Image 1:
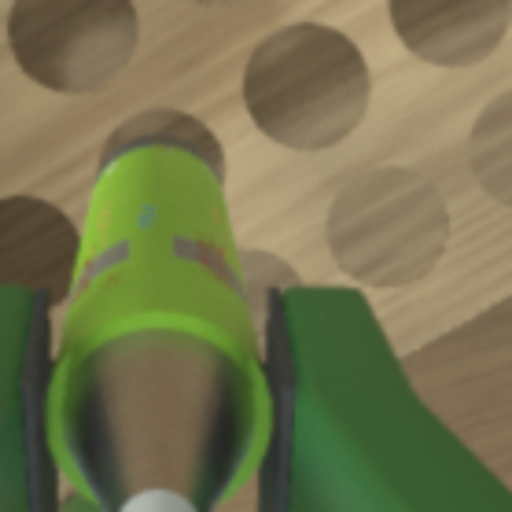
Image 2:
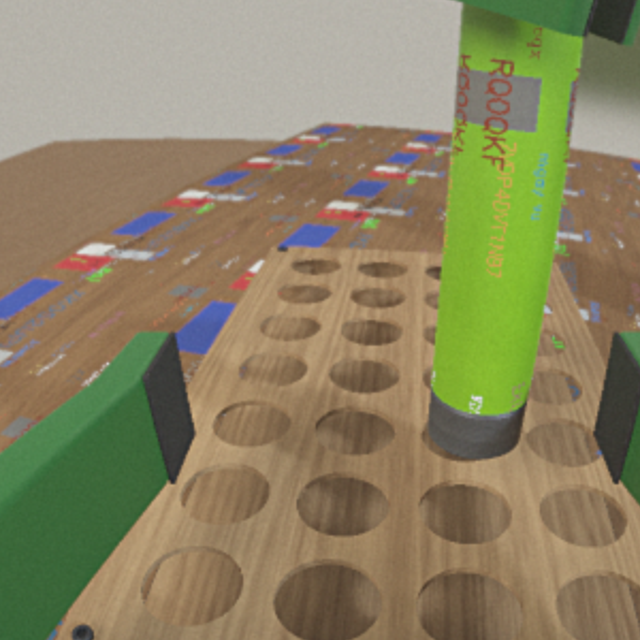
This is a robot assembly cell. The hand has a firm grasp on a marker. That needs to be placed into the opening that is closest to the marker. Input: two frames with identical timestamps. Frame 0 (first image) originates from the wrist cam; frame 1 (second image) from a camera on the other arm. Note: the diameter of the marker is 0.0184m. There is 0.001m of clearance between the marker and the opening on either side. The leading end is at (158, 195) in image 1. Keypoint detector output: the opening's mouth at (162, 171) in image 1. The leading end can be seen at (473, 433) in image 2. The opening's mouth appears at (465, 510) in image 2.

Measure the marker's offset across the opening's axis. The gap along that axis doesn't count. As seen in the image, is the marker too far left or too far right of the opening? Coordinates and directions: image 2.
Too far left

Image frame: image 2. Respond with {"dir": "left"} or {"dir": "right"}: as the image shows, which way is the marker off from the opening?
{"dir": "left"}
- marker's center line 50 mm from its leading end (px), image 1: (158, 295)
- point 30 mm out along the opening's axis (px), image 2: (483, 395)
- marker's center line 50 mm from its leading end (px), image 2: (506, 180)
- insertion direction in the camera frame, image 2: [-0.04, 0.84, 0.54]
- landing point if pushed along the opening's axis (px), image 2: (461, 510)
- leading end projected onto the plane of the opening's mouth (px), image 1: (158, 168)
